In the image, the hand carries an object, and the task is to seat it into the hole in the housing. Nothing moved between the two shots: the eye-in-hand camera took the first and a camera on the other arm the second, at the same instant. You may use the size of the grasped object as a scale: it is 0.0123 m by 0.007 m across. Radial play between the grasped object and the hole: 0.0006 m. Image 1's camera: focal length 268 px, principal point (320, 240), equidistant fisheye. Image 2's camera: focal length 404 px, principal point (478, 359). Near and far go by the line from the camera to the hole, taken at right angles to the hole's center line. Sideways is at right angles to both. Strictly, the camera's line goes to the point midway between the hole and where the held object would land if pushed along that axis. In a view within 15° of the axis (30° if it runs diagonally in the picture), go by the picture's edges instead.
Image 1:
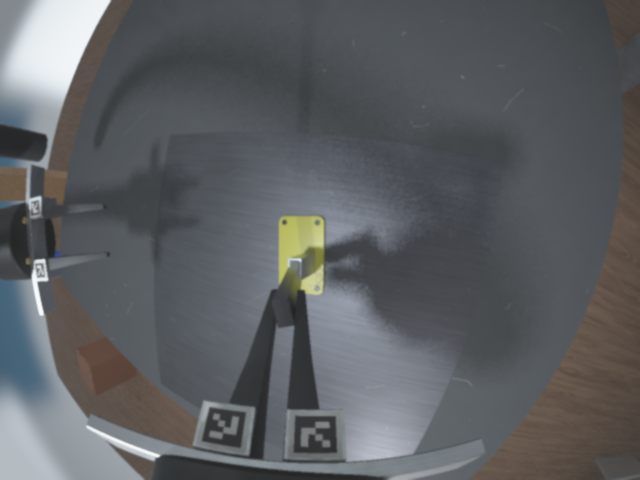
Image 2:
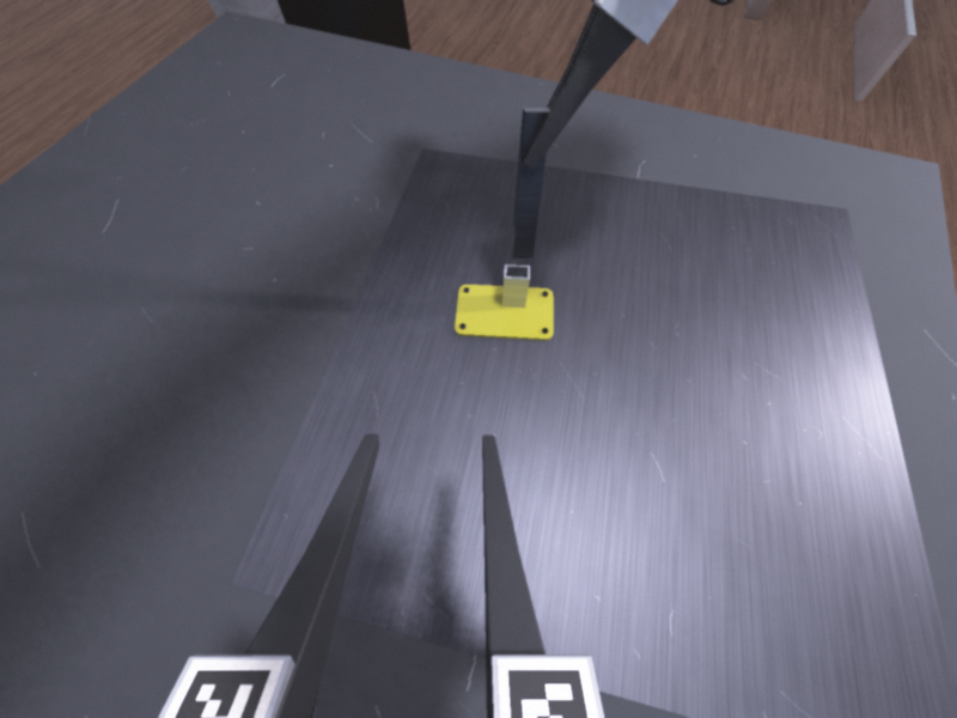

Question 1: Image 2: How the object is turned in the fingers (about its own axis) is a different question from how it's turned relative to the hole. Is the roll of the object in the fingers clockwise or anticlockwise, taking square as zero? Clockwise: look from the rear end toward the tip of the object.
anticlockwise

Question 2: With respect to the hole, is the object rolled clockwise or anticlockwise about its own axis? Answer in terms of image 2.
anticlockwise

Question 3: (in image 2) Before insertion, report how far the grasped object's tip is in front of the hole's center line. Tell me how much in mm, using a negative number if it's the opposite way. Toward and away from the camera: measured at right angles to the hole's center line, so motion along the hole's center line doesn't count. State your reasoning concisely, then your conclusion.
Image 2: tip at (521, 255), hole at (517, 271)
Image 1: tip at (295, 274), hole at (294, 269)
Let g be the gap along the axis, d the offset away from image 2's camera, and s the offset to the right in image 2
s ≈ 1.7 mm
In image 2 it looks 9.9 mm out along the axis: 0.63 g + 0.78 d = 9.9
In image 1 it looks 1.3 mm out along the axis: 0.42 g - 0.8 d + 0.43 s = 1.3
Solving: g = 10.1 mm, d = 4.6 mm
Final answer: -4.6

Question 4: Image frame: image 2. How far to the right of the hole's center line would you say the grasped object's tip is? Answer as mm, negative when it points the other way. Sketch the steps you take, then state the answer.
Tip at (521, 255), hole at (517, 271)
Gap along the axis ≈ 10.1 mm
Pushed straight in, it lands at (520, 266)
Its miss has a component of 2.7 px to the right
Scale that way ≈ 1.6 px/mm
Offset = 2.7 / 1.6 = 1.7 mm
Final answer: 1.7

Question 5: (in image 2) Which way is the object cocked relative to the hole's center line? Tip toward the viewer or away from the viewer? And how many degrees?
toward, 19°

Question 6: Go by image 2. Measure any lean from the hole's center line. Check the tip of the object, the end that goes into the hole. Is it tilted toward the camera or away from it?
Toward the camera
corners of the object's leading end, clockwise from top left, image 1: (288, 267), (298, 265), (301, 282), (291, 284)
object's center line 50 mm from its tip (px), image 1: (288, 295)
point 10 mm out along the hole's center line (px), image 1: (289, 271)
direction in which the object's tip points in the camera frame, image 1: [-0.03, -0.08, 1.00]
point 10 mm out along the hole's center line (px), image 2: (518, 261)
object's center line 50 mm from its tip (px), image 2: (530, 169)
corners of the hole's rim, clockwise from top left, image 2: (506, 265), (528, 266), (527, 277), (506, 276)
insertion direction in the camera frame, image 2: [0.02, 0.44, 0.90]
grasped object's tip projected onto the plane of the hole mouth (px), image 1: (300, 272)
